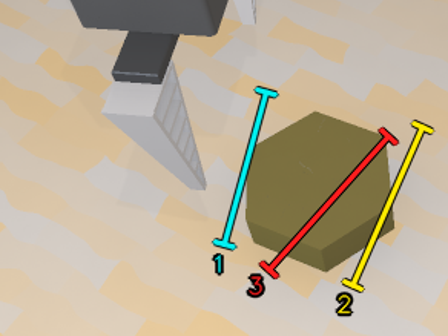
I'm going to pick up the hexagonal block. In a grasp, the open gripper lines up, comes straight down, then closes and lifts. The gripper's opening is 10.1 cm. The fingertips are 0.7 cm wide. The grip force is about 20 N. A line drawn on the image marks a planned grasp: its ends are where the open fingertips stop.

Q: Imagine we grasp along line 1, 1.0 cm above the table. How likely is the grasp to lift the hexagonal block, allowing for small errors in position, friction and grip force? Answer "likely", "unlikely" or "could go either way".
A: unlikely
